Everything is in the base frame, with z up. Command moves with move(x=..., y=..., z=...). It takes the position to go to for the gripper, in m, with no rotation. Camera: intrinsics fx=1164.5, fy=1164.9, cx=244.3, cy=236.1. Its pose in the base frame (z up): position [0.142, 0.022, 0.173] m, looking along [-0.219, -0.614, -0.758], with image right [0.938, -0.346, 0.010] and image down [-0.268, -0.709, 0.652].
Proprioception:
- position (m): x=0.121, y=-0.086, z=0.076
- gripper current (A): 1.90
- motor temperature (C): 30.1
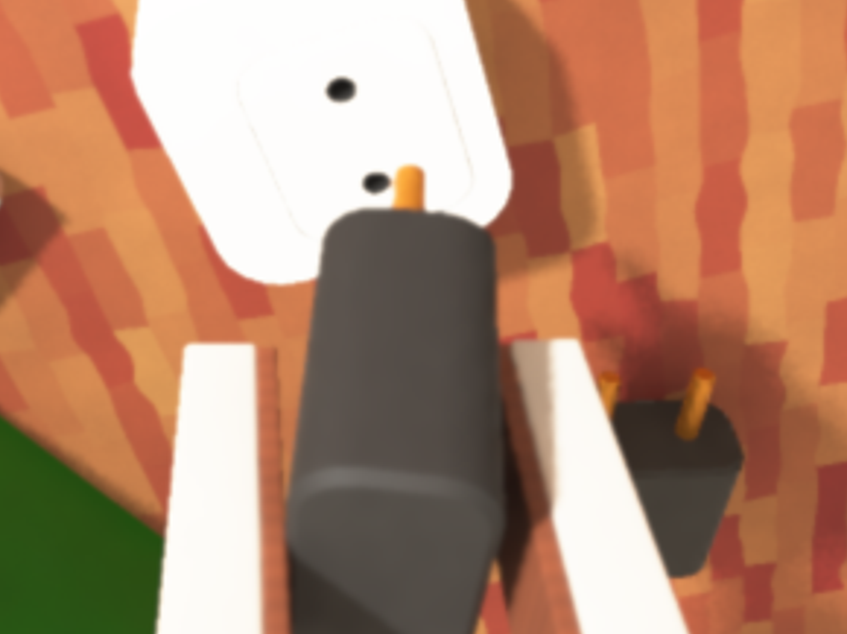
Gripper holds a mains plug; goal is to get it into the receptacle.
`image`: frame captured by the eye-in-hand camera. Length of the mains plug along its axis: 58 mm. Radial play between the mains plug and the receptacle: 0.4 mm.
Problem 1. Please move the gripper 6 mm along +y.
move(x=0.121, y=-0.080, z=0.076)
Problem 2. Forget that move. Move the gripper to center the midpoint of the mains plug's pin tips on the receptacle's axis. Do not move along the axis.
move(x=0.116, y=-0.087, z=0.076)
